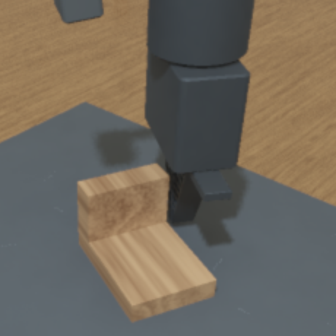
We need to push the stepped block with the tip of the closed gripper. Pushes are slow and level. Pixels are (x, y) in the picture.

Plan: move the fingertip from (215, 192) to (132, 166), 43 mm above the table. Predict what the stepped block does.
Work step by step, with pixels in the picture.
In the picture, it goes mostly left.
The center of mass is at (136, 239). Projected to the push's height, it's at (137, 206).
The push's line passes above the center of mass.
Pushing left, above the center of mass, turns it counterclockwise.
Answer: It slides, and turns counterclockwise by about 25° (seen from above).
